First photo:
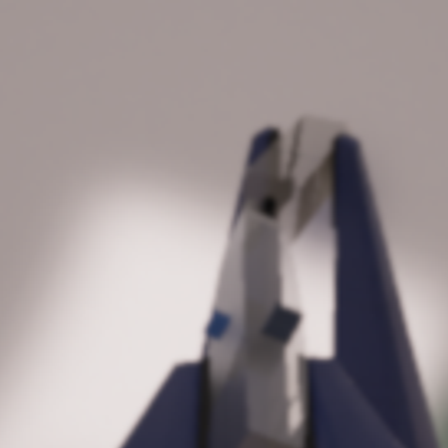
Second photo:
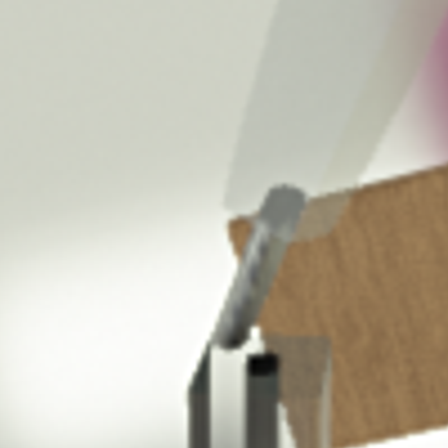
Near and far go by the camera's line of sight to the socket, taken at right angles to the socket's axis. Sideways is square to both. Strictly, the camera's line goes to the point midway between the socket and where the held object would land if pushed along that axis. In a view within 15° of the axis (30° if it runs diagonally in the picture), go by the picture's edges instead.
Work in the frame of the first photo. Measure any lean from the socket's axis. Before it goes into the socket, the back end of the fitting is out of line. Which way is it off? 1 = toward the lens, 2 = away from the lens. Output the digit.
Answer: 1

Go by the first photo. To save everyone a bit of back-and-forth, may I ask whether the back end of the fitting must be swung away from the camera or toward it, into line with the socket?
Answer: Away

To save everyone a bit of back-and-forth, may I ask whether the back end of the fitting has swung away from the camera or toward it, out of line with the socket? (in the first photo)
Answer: Toward

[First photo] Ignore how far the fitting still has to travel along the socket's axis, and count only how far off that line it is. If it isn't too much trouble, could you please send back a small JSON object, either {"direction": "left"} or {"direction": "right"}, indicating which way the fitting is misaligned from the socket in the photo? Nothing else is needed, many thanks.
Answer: {"direction": "left"}

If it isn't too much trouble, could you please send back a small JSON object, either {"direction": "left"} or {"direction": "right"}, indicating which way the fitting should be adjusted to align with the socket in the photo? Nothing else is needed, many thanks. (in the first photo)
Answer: {"direction": "right"}

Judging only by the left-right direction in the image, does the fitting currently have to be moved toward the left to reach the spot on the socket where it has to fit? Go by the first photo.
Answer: No

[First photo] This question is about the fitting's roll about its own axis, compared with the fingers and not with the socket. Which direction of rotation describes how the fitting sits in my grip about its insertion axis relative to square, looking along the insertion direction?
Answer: Clockwise

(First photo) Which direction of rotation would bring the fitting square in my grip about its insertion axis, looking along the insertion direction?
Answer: Counterclockwise

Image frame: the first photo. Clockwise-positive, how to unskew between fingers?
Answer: -26.7°

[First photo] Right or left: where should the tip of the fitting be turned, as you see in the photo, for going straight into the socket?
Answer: right

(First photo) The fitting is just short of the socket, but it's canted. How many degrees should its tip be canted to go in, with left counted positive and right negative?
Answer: -16.2°

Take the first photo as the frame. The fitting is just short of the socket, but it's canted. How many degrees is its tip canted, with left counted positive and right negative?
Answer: +16.2°

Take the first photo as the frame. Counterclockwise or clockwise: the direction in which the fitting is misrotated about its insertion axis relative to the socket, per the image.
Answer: clockwise

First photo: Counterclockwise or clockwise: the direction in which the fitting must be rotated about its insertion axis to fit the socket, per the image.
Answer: counterclockwise

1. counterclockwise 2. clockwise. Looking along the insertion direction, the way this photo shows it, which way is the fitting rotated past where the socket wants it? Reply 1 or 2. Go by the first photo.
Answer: 2
